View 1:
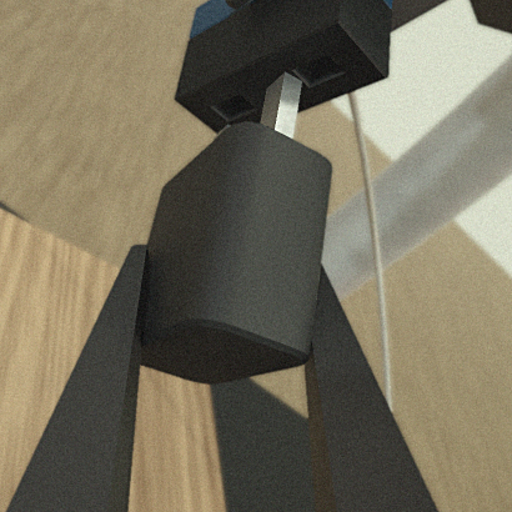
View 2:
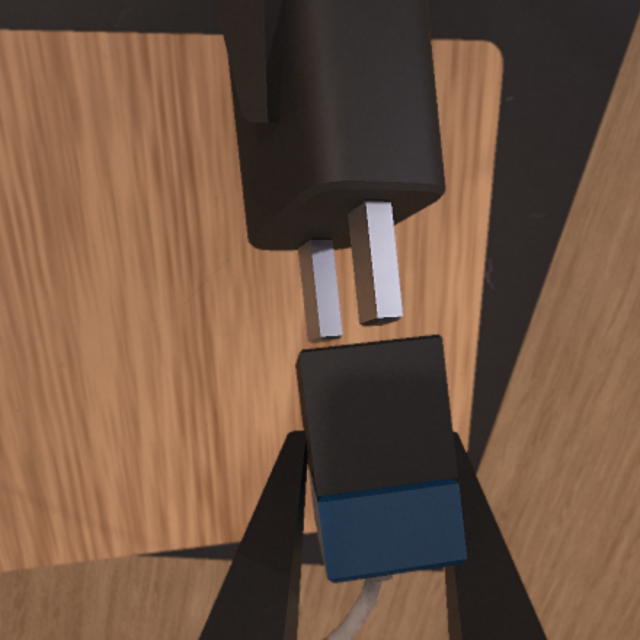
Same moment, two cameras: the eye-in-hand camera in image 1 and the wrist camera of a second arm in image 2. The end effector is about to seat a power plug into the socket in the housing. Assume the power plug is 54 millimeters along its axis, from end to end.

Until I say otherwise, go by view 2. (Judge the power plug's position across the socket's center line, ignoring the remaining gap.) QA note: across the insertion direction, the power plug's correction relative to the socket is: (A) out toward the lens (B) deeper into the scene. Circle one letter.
A
